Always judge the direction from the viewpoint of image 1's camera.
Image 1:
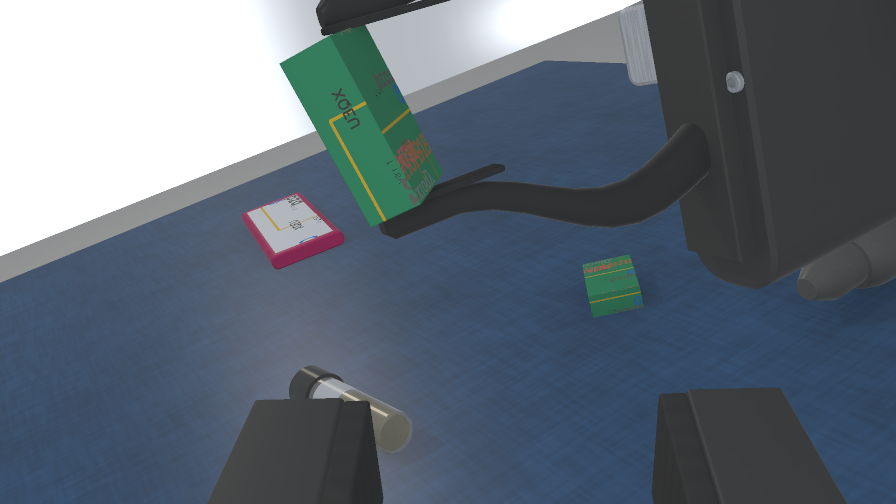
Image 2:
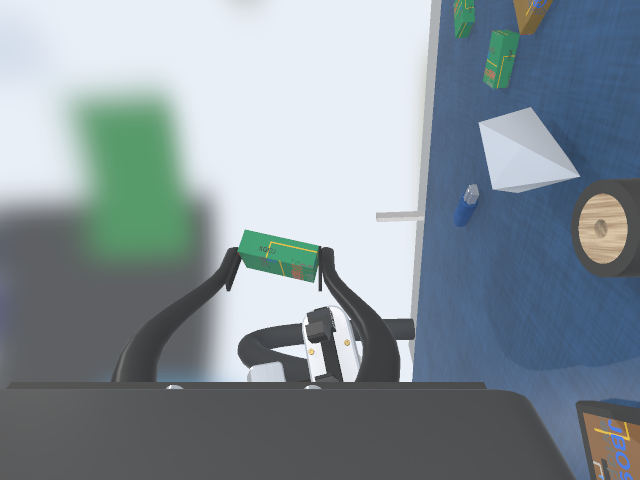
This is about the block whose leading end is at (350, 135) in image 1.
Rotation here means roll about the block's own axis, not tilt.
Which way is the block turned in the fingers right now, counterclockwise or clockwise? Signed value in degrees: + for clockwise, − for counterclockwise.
-13
